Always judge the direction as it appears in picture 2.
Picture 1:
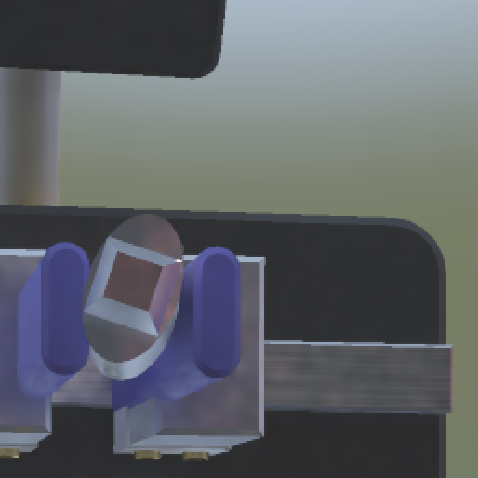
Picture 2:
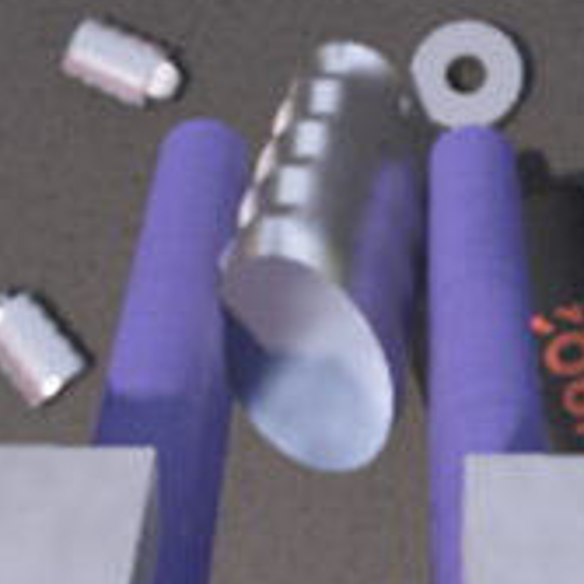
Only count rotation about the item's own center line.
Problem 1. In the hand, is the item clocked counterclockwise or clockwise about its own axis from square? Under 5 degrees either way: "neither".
counterclockwise

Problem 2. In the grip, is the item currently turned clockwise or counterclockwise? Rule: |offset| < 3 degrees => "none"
counterclockwise
